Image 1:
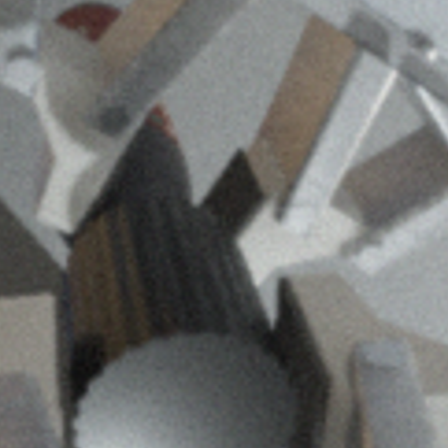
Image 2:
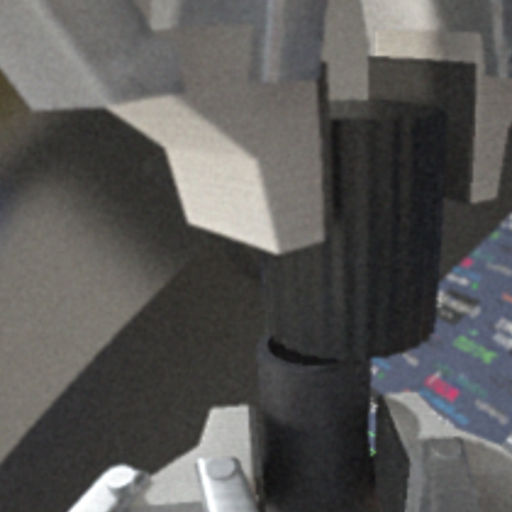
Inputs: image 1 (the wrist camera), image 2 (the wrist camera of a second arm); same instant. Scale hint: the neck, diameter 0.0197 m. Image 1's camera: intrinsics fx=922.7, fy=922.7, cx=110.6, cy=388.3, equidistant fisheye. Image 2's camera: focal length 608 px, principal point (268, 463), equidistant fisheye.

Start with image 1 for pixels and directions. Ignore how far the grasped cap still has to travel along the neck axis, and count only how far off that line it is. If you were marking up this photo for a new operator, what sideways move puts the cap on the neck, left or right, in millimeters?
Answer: Left, 2.8 mm
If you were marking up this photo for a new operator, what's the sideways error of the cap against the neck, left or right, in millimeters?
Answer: Right, 2.8 mm
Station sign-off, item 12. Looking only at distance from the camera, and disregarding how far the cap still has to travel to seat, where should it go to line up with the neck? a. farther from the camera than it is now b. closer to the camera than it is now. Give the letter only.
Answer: a
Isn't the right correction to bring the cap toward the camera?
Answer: No
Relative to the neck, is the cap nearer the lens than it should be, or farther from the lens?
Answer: Nearer
